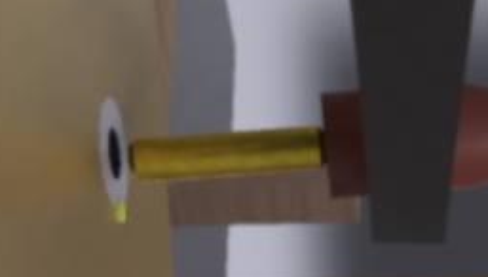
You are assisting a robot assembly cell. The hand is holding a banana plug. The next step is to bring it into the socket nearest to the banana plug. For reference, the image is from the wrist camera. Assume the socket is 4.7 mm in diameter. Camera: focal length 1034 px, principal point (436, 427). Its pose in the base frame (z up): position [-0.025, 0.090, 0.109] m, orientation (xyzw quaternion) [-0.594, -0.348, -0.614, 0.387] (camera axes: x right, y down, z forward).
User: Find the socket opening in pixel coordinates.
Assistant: (114, 153)
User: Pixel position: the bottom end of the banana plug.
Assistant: (131, 161)
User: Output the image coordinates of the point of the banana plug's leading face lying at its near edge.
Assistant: (128, 161)
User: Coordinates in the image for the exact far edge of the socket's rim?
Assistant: (120, 153)
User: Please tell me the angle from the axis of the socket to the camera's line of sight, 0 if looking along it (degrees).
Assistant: 77
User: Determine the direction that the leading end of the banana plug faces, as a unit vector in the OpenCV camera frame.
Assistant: [-0.99, 0.10, -0.09]
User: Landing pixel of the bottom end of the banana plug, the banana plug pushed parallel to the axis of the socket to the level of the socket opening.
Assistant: (115, 161)
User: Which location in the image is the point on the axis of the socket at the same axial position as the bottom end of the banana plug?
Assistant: (129, 153)
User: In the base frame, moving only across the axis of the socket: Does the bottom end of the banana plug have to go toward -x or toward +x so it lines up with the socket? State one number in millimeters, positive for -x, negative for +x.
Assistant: 1
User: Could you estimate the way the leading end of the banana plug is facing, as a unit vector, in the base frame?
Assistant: [0.05, -0.06, -1.00]
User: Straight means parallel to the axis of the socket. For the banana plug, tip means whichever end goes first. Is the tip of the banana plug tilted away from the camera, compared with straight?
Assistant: No
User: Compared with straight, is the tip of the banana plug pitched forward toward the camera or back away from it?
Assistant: The tip is pitched forward toward the camera.
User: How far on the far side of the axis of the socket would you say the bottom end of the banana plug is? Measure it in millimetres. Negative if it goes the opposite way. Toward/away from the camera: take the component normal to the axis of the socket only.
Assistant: 0
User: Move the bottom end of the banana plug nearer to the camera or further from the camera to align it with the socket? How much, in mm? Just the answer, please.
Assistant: 0 mm
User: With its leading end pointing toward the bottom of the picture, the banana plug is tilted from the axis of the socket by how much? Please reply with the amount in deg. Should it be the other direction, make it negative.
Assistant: 3
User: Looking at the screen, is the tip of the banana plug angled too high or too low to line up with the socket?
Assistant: Too low
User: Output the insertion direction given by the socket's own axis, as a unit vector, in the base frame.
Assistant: [0.00, 0.00, -1.00]
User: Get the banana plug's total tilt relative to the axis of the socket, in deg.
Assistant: 4
